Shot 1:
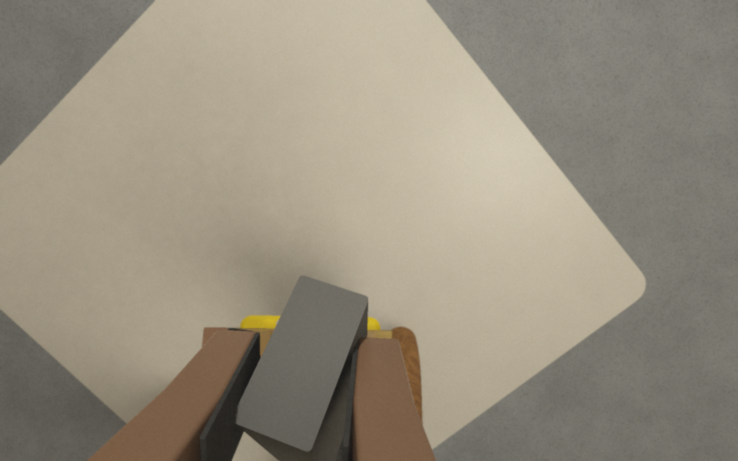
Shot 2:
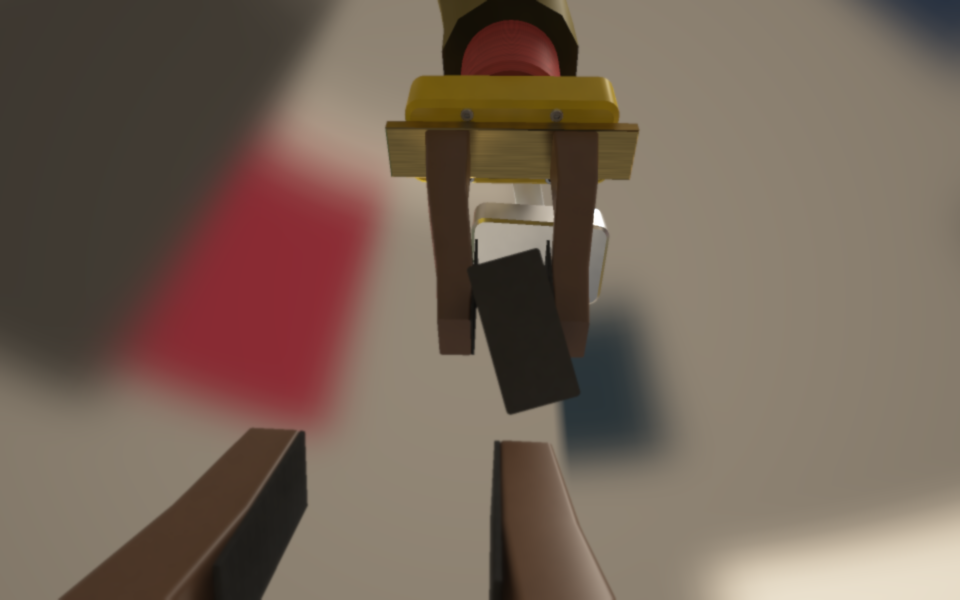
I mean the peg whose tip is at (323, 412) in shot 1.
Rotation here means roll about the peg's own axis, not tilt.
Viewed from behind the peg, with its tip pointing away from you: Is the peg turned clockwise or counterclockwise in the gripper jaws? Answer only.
Clockwise
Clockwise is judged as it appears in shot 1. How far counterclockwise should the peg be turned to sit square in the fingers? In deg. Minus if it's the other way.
17
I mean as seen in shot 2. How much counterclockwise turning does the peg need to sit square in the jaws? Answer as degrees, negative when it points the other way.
-17
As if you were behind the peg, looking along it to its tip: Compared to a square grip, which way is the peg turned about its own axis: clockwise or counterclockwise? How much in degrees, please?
Clockwise, 17 deg
